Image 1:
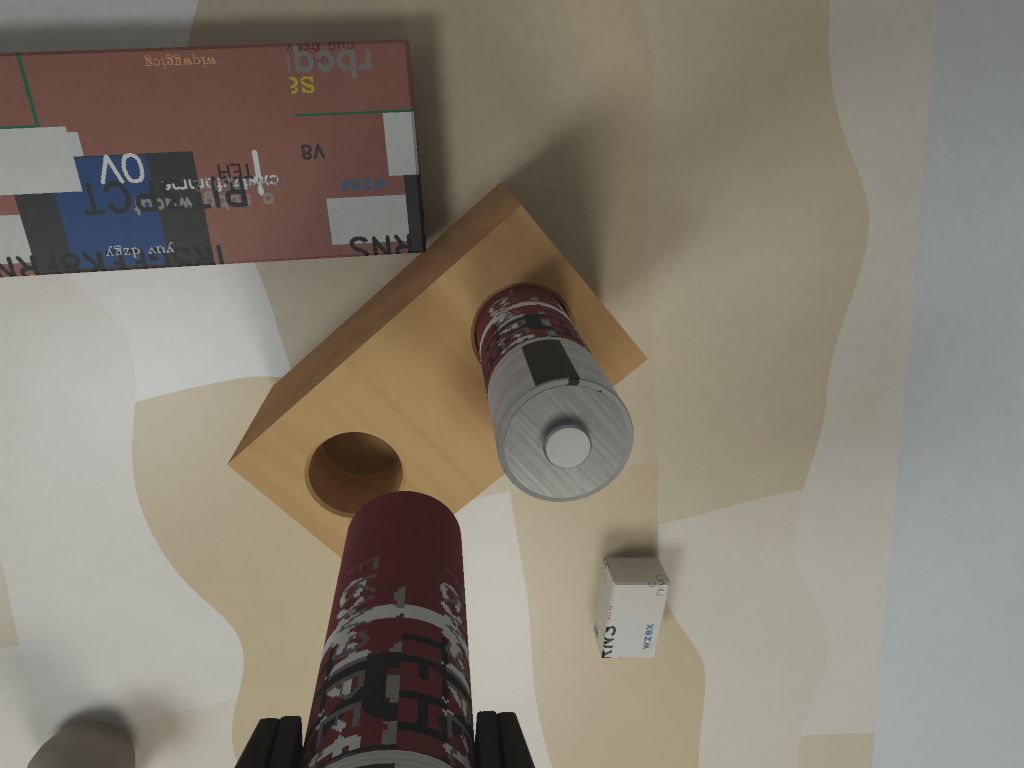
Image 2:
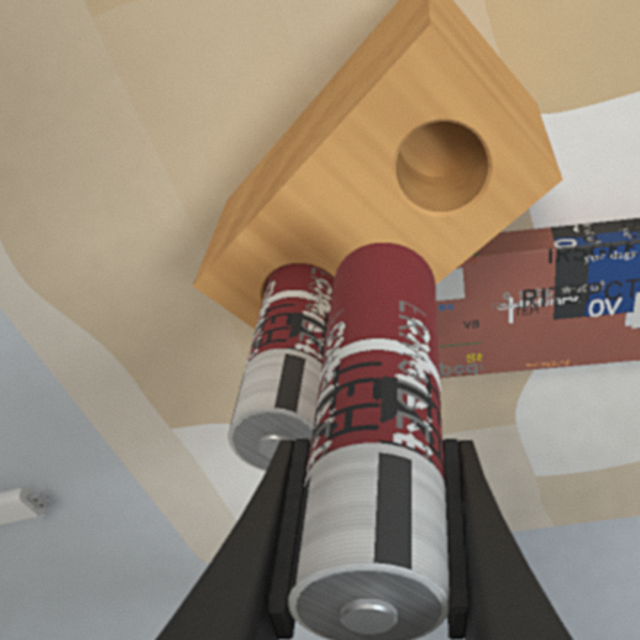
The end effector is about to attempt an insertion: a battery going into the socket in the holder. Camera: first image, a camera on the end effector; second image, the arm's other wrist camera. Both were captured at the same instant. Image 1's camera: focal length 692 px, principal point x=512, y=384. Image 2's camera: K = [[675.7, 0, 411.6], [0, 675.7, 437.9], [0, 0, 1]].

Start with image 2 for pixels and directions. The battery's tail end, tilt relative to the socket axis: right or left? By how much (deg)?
0°
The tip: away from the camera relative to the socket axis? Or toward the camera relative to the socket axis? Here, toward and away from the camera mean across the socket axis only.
away
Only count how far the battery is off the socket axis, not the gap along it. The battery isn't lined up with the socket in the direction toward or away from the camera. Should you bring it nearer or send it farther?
Nearer
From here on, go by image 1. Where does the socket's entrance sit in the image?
x=355, y=475
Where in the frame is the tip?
x=404, y=539
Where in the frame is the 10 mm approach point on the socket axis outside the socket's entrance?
x=350, y=500
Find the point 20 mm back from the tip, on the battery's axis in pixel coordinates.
x=398, y=624
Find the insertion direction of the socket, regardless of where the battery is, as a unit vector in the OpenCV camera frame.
[-0.10, -0.37, 0.92]
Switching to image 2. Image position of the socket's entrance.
x=442, y=170
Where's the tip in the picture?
x=385, y=286
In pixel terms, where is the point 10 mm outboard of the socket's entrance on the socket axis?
x=443, y=193
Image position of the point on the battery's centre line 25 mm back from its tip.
x=380, y=378
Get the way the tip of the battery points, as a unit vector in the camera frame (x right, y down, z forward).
[0.00, -0.72, 0.69]
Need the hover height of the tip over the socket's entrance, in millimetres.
32
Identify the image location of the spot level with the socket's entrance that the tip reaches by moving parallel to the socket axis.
x=389, y=200
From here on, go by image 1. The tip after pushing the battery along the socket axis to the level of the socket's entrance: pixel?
x=410, y=447
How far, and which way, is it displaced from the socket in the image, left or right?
10 mm right
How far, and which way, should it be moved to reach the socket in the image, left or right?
10 mm left
